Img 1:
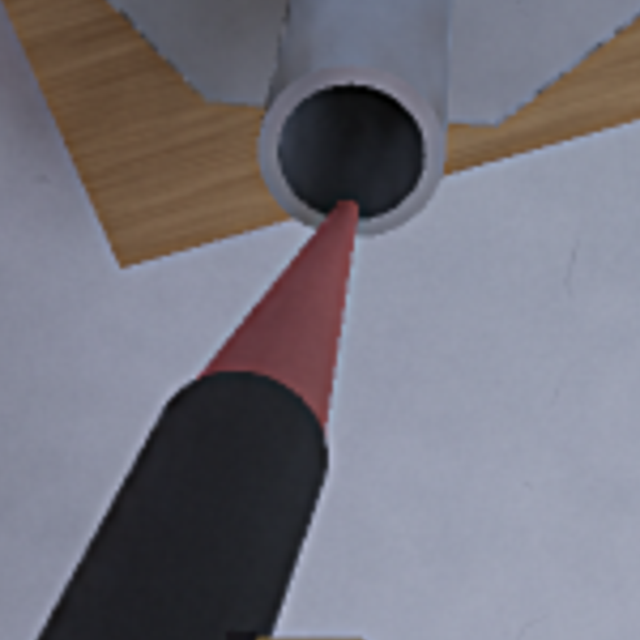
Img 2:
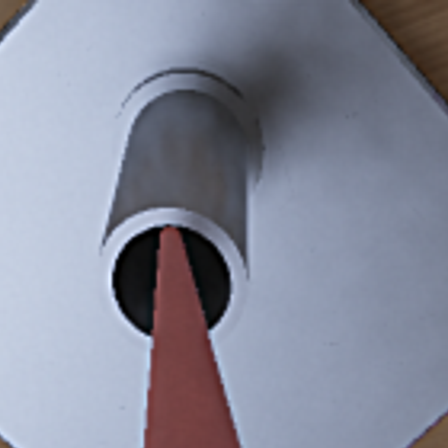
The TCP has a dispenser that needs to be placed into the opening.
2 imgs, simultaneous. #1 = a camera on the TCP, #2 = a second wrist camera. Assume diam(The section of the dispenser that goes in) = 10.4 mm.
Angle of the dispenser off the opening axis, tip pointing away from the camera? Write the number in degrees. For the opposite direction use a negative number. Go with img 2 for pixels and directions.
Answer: -9
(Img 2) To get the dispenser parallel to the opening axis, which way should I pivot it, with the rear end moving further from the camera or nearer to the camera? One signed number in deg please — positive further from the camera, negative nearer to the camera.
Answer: -9
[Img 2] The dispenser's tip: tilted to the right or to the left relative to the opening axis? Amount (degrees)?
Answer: left, 6°
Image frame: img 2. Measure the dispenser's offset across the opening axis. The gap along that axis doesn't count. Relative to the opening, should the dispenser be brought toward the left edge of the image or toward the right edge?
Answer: It should be brought toward the right edge.
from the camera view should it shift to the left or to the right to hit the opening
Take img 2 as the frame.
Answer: to the right
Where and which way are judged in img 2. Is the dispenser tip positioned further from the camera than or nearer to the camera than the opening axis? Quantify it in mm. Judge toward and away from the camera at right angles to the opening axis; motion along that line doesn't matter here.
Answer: nearer, 5 mm
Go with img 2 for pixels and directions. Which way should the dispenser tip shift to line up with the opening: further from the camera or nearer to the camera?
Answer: further
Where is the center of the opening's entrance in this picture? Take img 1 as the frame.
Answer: [351, 153]
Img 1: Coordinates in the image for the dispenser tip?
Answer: [347, 211]
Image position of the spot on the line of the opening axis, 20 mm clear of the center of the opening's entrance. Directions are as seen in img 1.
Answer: [336, 265]
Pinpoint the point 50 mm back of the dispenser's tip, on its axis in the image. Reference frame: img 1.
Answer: [250, 430]
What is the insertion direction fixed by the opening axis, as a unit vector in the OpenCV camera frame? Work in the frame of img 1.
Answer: [0.08, -0.58, 0.81]
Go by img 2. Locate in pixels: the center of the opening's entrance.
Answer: [172, 284]
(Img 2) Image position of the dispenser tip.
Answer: [170, 235]
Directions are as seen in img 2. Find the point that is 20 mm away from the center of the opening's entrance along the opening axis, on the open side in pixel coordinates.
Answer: [163, 352]
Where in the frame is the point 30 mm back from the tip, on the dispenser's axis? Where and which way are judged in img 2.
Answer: [185, 388]
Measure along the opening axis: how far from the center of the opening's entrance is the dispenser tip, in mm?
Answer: 0 mm
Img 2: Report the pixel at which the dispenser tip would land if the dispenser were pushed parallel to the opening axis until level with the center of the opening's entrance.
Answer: [170, 234]
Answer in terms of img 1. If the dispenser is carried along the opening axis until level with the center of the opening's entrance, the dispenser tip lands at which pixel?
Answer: [347, 209]
